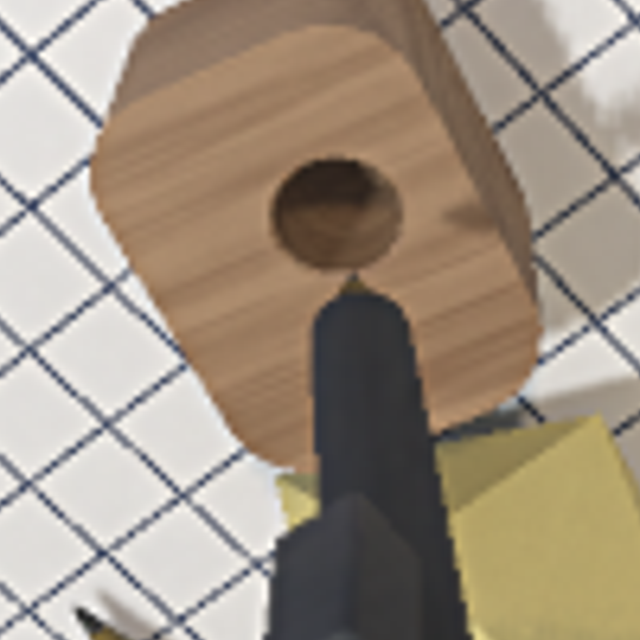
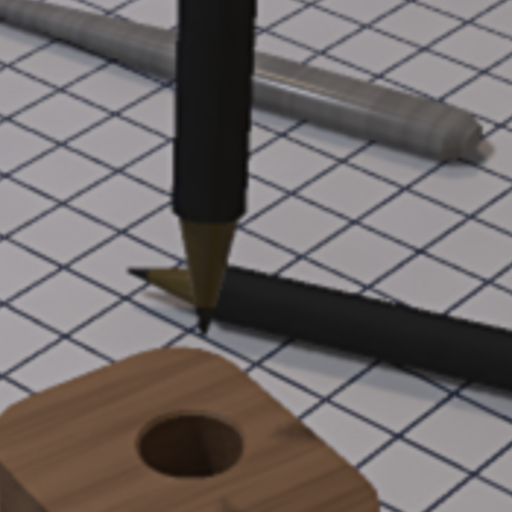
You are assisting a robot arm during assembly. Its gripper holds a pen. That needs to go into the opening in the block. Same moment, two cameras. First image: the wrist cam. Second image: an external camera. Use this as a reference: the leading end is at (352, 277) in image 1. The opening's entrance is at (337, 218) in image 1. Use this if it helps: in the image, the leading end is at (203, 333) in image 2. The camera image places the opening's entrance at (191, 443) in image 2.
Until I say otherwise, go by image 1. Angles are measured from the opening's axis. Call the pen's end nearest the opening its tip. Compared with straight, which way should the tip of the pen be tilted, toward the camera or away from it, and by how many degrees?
Toward the camera, 9.7°
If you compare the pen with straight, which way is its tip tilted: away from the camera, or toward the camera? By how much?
Away from the camera, 9.7 degrees
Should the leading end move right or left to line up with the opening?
left
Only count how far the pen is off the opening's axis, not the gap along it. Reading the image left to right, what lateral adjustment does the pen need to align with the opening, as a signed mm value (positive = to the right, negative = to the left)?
-2 mm
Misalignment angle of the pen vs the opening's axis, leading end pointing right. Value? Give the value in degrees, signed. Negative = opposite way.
-3.5
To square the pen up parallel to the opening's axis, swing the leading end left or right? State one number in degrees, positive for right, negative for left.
3.5
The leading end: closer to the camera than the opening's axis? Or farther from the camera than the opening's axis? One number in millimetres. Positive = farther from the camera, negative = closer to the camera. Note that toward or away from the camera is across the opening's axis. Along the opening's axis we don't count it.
-2
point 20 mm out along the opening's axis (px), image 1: (330, 302)
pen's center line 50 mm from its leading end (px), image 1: (377, 473)
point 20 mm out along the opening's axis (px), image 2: (188, 330)
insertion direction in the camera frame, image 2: [0.01, 0.72, 0.69]
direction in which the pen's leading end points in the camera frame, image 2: [-0.04, 0.83, 0.55]
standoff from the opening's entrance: 18 mm
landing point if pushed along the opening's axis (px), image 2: (205, 433)
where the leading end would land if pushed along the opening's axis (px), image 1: (357, 204)
